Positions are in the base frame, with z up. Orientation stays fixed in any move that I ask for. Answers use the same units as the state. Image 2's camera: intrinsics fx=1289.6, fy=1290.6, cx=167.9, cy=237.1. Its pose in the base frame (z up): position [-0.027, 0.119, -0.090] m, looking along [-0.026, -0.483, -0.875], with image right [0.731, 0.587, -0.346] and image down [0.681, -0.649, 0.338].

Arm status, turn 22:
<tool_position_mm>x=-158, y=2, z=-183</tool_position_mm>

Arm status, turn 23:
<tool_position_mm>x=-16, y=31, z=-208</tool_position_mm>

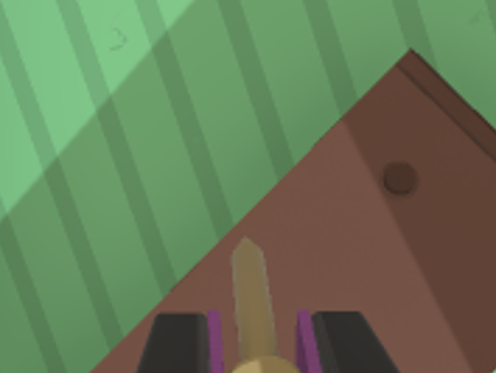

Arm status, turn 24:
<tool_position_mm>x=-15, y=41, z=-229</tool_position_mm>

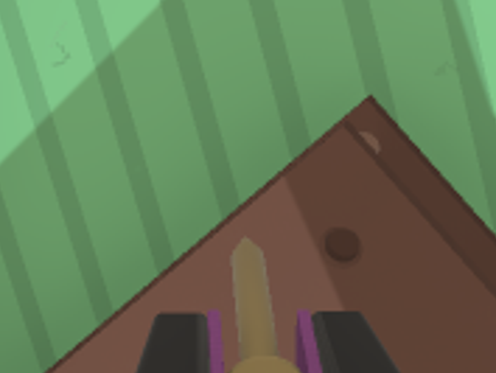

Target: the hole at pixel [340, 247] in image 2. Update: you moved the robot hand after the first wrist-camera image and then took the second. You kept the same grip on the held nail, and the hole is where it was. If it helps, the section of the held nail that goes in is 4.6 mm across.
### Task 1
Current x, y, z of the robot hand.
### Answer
x=-15, y=41, z=-229

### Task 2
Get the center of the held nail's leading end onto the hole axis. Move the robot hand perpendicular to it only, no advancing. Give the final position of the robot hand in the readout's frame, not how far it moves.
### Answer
x=-4, y=47, z=-229

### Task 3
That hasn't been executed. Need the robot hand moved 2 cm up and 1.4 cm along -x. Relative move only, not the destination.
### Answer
x=-14, y=0, z=20

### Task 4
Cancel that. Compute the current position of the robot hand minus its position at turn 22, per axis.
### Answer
x=143, y=39, z=-46
